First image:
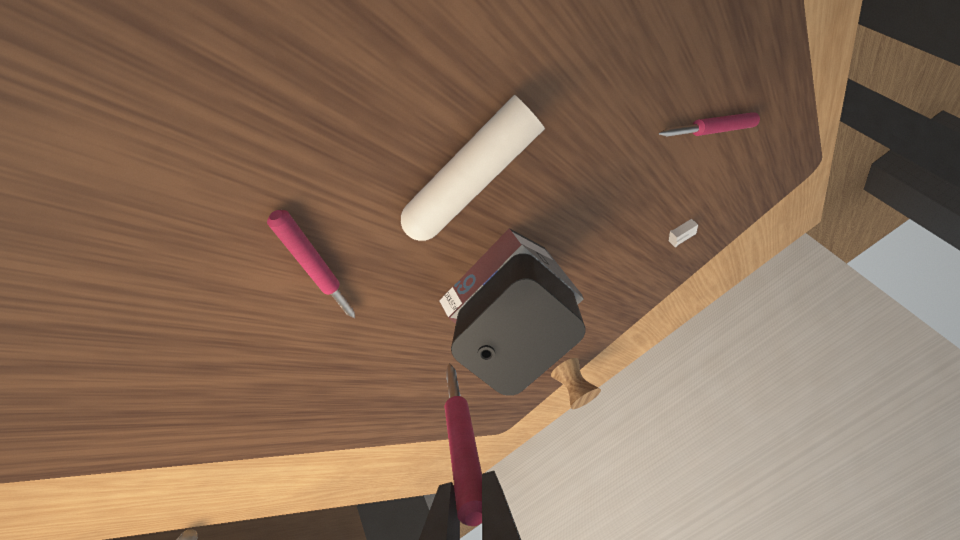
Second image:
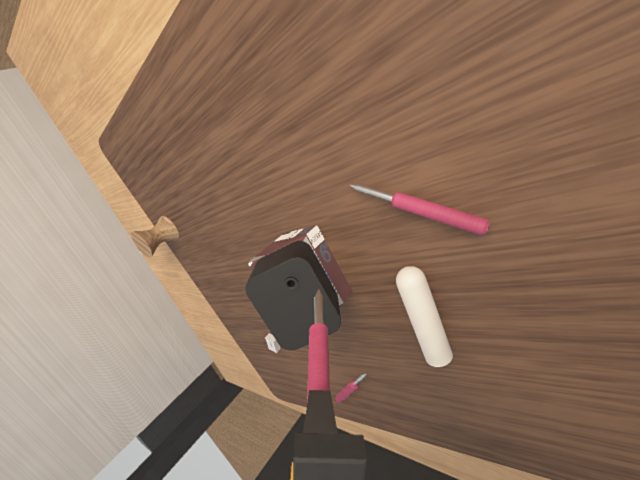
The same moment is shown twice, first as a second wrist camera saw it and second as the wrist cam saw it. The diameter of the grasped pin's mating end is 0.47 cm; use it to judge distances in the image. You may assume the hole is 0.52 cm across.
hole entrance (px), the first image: x=486, y=354
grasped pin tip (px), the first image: x=449, y=363
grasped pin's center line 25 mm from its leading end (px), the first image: x=454, y=394
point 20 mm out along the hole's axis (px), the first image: x=484, y=376
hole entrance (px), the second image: x=291, y=284
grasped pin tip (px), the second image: x=318, y=289
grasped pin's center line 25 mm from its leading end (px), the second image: x=318, y=318
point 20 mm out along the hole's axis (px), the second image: x=288, y=298
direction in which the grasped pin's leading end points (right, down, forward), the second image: [0.00, -0.49, 0.87]
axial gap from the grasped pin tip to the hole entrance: 29.5 mm
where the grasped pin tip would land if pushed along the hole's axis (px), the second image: x=318, y=270
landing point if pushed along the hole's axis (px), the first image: x=455, y=331
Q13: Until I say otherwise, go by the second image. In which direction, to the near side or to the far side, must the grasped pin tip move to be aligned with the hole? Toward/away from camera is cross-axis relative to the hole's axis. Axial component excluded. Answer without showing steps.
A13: far side
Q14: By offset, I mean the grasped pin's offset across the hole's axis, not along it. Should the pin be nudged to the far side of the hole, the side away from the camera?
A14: Yes
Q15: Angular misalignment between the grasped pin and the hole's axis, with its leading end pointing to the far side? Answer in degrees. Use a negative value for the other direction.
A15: -12
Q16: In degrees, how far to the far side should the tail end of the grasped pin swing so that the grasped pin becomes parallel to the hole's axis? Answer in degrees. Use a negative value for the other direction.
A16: -12
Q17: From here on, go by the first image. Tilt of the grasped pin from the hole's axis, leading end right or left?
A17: left
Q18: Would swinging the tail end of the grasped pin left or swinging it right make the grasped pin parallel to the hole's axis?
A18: left
